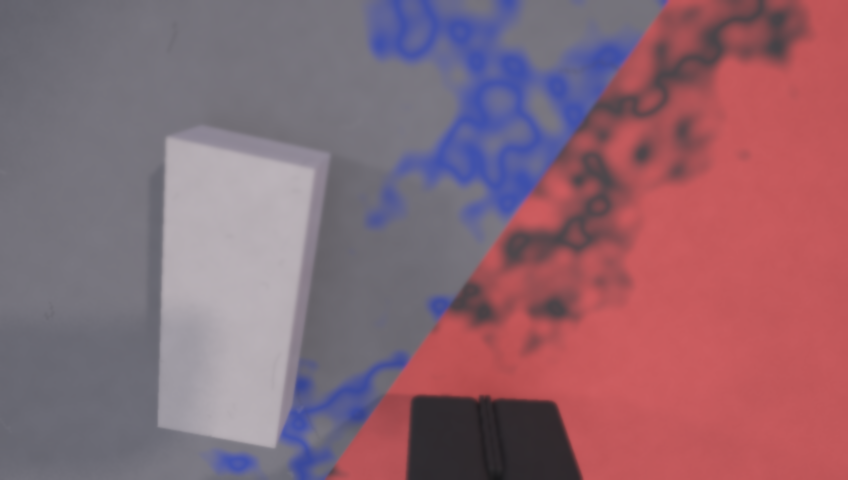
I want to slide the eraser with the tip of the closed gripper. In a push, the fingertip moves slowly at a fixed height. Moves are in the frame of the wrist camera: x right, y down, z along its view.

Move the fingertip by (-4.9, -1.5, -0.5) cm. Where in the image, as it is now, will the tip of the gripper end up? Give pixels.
(241, 359)

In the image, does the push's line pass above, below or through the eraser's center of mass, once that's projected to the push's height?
Below it

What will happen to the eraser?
It slides, and turns clockwise by about 40° (seen from above).
